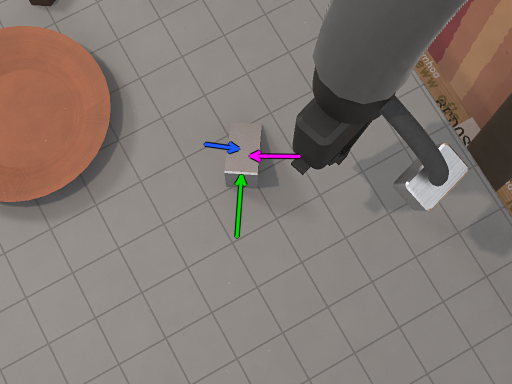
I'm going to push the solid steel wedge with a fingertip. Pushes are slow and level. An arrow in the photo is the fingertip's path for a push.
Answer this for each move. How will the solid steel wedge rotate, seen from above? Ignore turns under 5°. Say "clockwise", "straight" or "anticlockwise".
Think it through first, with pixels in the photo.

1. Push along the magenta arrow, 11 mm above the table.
Center of mass: (243, 160)
Path: (299, 156) to (251, 155)
Looking along the push, its line passes 5 mm right of the center of mass.
Pushing on the right turns it counterclockwise.
Answer: anticlockwise
